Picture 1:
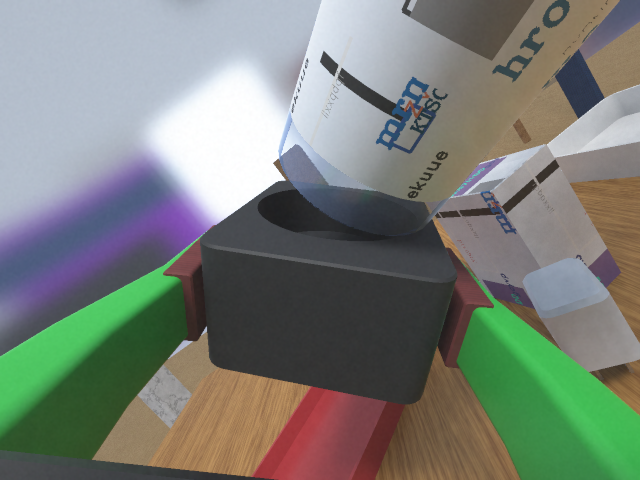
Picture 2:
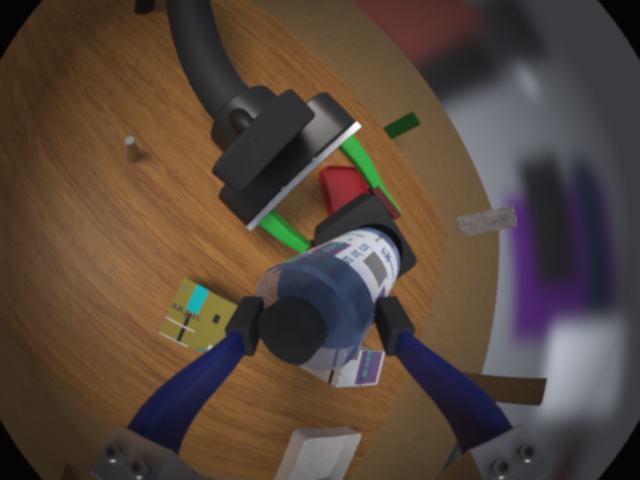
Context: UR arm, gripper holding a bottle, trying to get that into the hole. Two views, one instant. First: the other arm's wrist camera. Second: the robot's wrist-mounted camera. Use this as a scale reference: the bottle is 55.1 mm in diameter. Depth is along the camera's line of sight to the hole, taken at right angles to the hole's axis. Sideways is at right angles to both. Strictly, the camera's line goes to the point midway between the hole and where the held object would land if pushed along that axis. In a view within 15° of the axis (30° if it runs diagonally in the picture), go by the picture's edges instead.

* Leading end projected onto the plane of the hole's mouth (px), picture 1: (352, 214)
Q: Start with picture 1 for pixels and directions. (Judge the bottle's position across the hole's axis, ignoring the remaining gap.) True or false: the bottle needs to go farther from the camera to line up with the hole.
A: True
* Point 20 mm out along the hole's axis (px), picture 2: (377, 264)
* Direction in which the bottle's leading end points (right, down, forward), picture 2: [0.46, -0.19, 0.87]
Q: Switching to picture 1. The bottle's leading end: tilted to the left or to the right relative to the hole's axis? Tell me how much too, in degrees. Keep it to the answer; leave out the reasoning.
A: Left, 18°
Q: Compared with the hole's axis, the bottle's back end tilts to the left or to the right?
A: Right
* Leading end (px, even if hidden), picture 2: (367, 261)
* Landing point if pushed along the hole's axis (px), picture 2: (364, 255)
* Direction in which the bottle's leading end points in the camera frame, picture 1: [-0.35, 0.63, 0.69]
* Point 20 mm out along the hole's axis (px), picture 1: (343, 153)
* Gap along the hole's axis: 0.0133 m
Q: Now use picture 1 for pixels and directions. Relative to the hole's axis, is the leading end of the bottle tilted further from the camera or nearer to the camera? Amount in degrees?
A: Further, 21°
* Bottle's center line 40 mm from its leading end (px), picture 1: (425, 51)
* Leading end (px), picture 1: (356, 177)
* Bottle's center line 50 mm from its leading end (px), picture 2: (344, 282)
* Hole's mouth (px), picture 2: (372, 255)
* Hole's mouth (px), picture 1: (337, 208)
